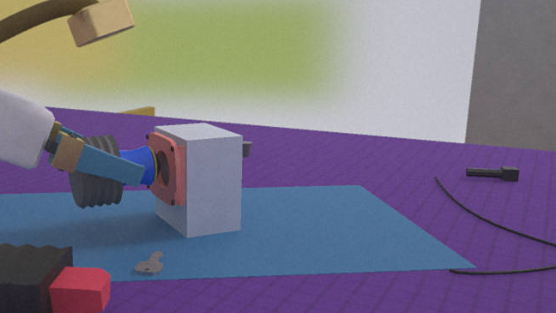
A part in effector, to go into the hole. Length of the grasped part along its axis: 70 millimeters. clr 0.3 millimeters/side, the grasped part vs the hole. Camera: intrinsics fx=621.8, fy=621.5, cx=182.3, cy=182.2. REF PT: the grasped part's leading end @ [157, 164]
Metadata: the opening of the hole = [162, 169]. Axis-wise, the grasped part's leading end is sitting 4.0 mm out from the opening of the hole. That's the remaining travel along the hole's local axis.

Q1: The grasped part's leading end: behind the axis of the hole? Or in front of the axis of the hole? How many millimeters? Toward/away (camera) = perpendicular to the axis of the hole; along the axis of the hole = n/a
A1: Can't tell exactly from this view: probably between 6.0 mm in front and 4.0 mm behind. A closer look or another angle would help.
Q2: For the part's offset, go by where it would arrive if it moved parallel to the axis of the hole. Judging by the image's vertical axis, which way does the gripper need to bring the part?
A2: Down
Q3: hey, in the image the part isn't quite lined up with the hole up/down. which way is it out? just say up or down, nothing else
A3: up
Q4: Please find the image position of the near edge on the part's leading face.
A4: [160, 164]
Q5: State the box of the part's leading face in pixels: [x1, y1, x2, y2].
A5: [154, 155, 160, 173]
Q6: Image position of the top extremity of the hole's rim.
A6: [160, 151]
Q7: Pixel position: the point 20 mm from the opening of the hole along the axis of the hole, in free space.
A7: [139, 171]
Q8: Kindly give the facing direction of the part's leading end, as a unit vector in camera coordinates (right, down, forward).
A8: [0.93, -0.11, 0.36]
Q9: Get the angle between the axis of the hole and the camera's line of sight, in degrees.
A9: 70
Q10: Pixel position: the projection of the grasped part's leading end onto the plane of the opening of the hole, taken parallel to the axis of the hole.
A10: [161, 164]
